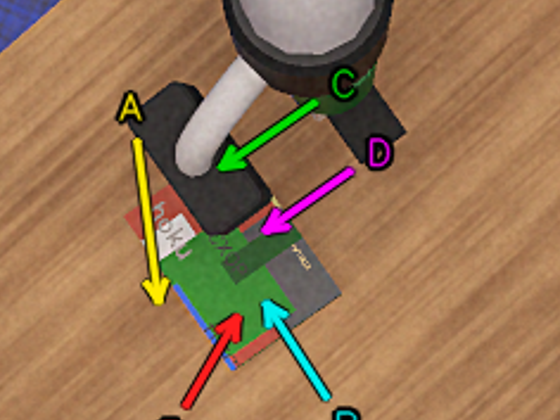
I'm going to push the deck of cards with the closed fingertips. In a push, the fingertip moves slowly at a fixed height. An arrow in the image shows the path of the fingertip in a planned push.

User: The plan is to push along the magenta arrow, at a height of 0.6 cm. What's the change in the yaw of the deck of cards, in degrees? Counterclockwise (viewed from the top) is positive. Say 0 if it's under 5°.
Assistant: 0
